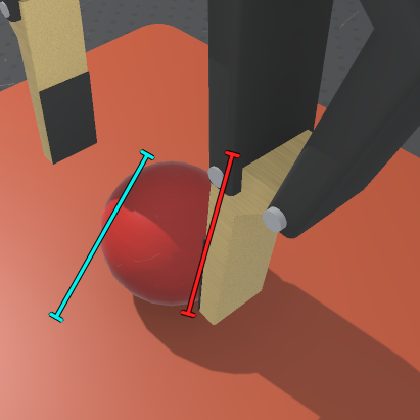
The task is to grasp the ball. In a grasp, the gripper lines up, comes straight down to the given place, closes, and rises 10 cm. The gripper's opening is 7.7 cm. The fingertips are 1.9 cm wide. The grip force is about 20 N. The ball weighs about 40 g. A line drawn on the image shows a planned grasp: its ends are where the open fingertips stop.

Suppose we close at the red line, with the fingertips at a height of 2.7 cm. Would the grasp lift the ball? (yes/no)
yes
